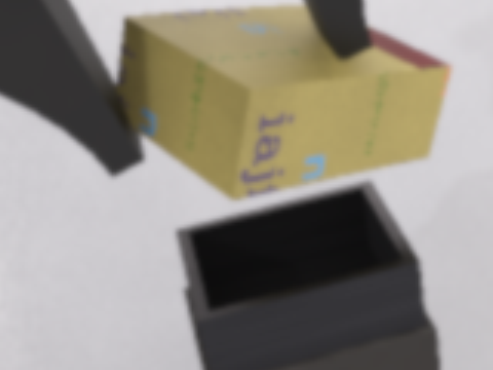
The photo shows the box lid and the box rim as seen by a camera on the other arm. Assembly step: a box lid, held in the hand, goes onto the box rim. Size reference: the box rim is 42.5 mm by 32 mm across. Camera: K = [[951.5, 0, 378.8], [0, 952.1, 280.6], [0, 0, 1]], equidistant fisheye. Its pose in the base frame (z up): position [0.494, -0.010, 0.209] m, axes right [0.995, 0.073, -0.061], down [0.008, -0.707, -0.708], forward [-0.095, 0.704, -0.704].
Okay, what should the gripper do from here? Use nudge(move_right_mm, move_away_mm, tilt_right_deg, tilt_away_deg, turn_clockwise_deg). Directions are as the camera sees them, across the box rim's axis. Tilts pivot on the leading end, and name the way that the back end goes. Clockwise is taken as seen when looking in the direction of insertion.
nudge(-0.5, -4.9, -19, -4, 28)
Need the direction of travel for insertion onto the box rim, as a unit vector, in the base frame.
[0.05, -0.12, -0.99]
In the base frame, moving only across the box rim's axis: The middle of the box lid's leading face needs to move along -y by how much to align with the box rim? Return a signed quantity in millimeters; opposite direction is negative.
4.9
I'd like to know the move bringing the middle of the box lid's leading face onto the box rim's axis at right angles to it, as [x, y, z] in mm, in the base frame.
[0.7, -4.9, 0.6]
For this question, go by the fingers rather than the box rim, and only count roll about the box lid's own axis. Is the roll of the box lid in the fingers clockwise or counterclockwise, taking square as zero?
counterclockwise
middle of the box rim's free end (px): [290, 244]
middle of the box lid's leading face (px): [273, 136]
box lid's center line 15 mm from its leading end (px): [287, 61]
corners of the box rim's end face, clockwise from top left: [175, 229], [370, 179], [420, 261], [196, 321]
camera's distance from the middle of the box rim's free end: 18.6 cm
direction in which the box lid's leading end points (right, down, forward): [-0.21, 0.84, 0.50]
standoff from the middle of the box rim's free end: 21.5 mm
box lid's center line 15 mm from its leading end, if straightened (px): [260, 63]
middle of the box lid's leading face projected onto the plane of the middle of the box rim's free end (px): [290, 230]
